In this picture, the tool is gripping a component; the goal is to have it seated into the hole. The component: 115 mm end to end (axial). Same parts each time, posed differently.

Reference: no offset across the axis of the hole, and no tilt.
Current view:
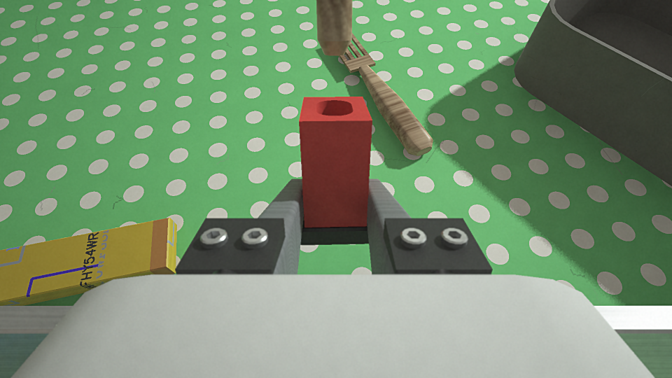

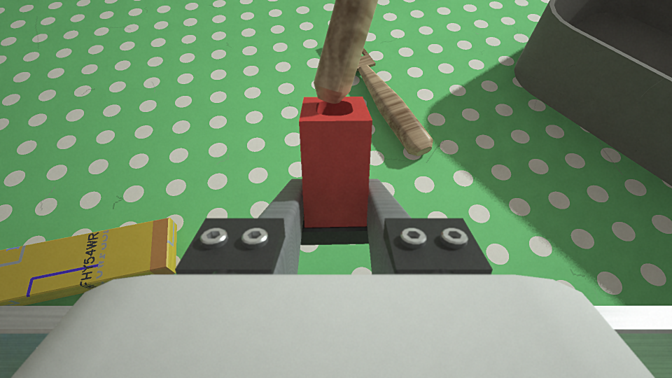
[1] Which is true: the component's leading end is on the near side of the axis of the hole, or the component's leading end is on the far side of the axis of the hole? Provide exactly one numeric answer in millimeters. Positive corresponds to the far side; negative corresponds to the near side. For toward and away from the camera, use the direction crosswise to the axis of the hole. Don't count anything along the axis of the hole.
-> 0.0
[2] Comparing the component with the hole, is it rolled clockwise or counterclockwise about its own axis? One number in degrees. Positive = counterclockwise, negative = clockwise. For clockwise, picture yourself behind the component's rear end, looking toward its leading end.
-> -20
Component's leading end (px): (328, 100)
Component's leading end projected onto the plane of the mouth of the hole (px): (328, 107)

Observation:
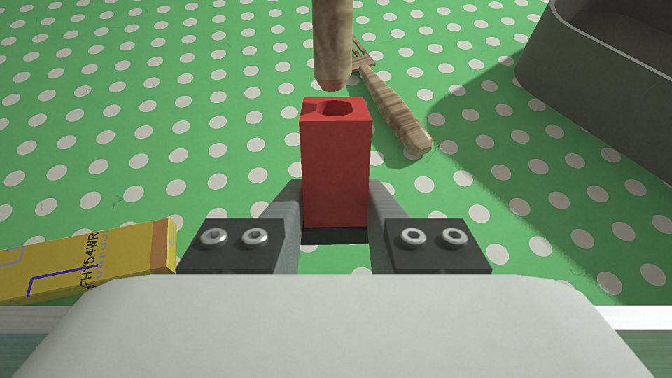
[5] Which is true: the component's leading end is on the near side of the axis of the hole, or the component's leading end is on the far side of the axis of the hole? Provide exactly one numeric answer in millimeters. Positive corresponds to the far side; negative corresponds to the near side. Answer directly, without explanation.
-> 2.2
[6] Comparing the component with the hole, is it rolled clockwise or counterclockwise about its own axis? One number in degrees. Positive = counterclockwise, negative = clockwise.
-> -19
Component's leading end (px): (333, 88)
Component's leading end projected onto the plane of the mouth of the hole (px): (333, 105)

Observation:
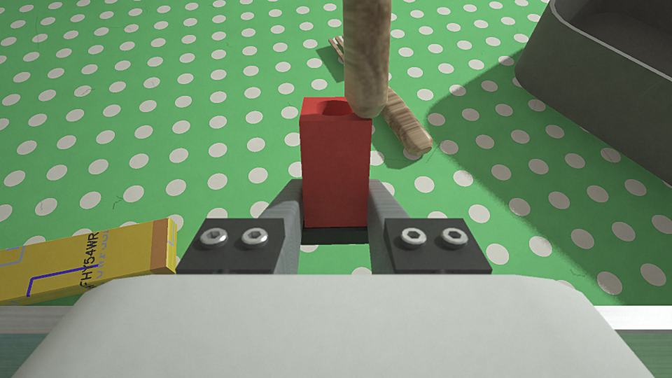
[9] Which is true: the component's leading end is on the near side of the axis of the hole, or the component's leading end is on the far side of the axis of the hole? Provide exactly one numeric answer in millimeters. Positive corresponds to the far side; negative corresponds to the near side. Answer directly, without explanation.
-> -9.6
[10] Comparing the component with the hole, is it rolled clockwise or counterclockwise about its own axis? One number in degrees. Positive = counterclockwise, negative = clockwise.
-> 15
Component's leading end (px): (365, 112)
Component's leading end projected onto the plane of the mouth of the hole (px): (365, 117)

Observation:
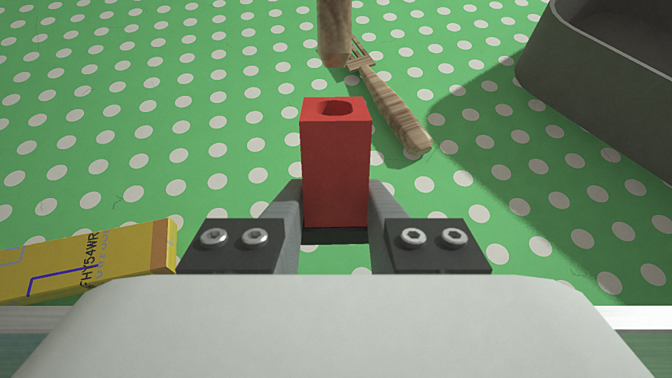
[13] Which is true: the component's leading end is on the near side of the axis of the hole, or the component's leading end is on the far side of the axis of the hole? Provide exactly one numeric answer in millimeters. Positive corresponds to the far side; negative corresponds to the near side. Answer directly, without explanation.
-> 5.1
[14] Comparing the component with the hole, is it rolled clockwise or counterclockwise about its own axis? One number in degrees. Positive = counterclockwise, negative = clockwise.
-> 6
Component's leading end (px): (334, 67)
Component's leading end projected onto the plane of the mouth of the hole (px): (334, 103)

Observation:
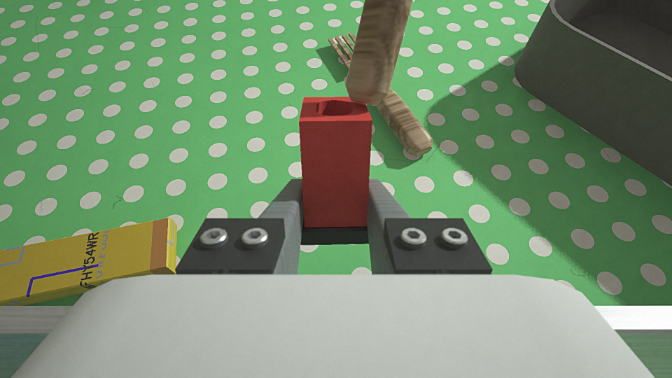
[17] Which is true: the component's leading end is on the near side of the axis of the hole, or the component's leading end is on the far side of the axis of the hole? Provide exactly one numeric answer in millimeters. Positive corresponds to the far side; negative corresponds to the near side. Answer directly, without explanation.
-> 0.7
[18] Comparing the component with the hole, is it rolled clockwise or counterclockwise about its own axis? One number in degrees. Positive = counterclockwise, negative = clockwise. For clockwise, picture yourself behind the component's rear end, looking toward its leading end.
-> 30
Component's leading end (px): (362, 102)
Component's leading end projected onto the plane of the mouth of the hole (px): (362, 107)

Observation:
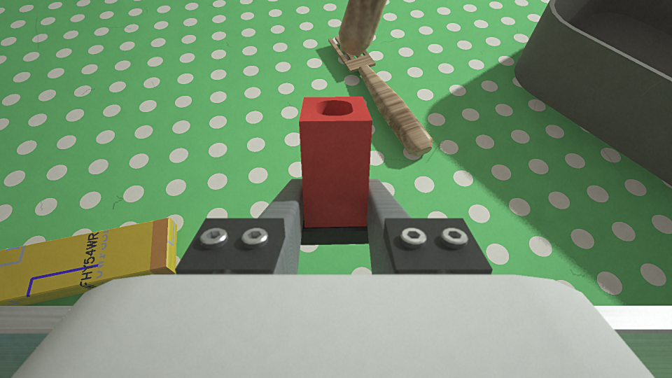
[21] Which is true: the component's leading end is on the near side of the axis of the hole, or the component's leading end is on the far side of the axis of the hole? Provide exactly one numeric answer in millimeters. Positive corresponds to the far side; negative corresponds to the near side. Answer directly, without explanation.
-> 1.5
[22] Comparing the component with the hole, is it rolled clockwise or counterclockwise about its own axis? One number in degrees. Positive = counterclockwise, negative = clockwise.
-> -11
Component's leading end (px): (350, 52)
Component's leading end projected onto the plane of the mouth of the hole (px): (349, 106)

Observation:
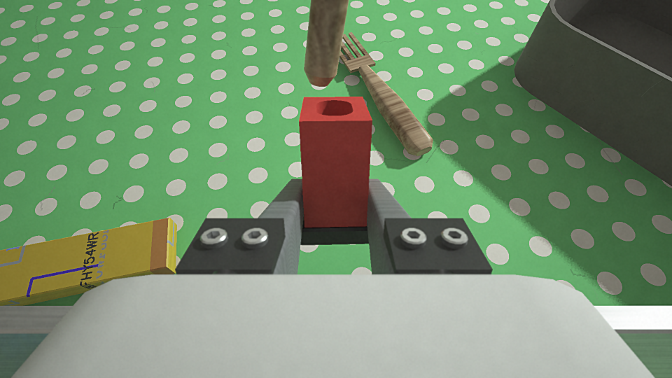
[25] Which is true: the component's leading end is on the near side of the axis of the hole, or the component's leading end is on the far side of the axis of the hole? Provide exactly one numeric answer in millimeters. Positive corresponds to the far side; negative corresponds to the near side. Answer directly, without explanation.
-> 0.5
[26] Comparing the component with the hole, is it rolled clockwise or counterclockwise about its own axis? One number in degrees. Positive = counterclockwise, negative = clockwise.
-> -4
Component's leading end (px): (319, 80)
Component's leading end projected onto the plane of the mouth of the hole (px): (320, 107)
